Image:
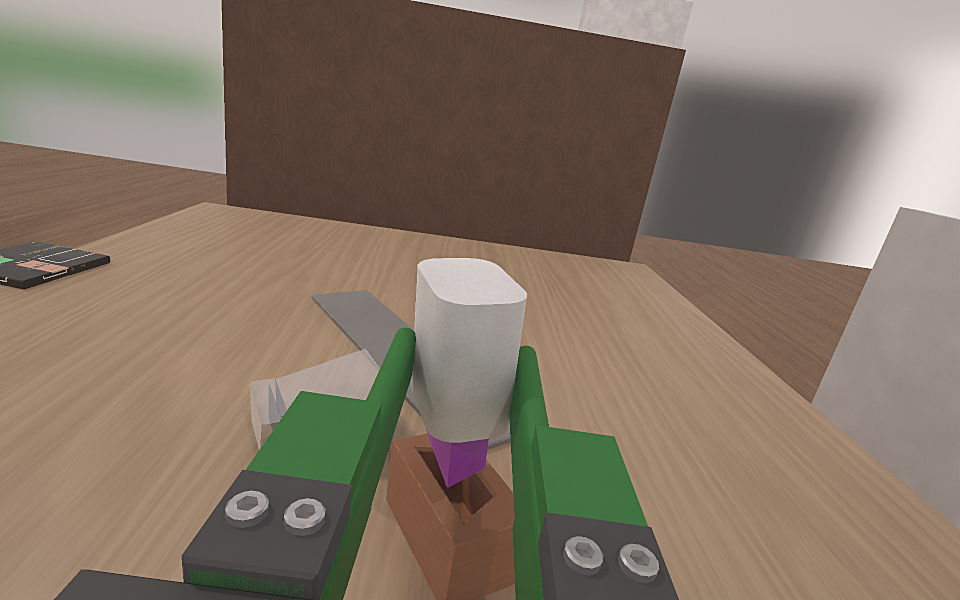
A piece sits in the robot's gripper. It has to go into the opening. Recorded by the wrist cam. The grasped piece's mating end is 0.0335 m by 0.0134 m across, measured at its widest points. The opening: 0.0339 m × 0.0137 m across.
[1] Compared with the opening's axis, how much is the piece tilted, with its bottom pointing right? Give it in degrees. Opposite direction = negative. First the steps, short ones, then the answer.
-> Bottom at [453, 448]
50 mm back along its center line: [467, 303]
If it were straight, that would be at [477, 302]
The difference has a component of 9.3 px left
At about 3.59 px/mm, that's 9.3 / 3.59 = 2.6 mm
Its upper end leans asin(2.6 / 50) = 3° that way, so its bottom points right
Answer: +3
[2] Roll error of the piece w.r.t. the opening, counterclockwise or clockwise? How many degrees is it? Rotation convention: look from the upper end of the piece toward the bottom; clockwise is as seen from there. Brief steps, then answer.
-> Across its bottom, its midline runs from [433, 451] to [472, 446]
Matched to the opening, that would run from [435, 454] to [471, 443]
So it's rolled about 11° clockwise
Answer: clockwise, 11°
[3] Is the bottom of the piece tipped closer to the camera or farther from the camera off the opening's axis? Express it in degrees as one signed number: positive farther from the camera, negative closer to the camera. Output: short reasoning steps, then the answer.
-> If it were straight, the piece would be seen about 53° from end-on
It's seen about 51° from end-on
Its upper end leans 53 - 51 = 2° closer to the camera, so its bottom points farther from the camera
Answer: +2
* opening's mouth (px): [458, 476]
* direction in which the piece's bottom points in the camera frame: [-0.10, 0.92, 0.38]
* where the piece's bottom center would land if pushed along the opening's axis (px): [449, 476]
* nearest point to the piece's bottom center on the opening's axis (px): [462, 448]
